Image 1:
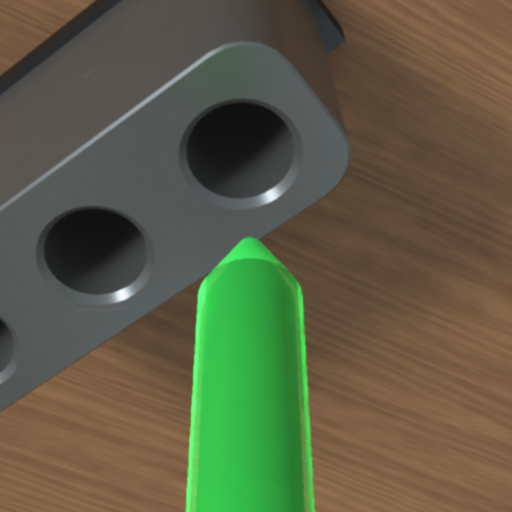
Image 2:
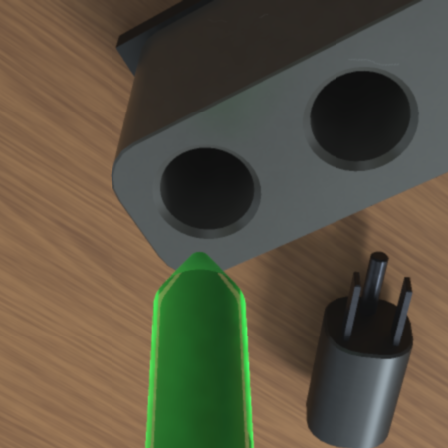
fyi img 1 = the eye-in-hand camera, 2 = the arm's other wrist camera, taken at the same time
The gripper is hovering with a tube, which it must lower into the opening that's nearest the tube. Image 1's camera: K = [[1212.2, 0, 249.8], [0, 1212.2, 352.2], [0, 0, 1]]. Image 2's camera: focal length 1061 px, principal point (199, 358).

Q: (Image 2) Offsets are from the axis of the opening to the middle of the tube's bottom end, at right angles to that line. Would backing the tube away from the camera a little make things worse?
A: No

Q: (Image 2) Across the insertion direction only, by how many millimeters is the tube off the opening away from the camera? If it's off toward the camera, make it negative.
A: -1.8 mm

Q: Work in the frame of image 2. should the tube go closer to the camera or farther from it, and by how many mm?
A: farther from the camera, 1.8 mm

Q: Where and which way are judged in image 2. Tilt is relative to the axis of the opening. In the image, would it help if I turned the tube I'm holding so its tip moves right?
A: Yes

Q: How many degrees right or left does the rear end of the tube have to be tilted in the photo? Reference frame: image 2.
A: 3° left.
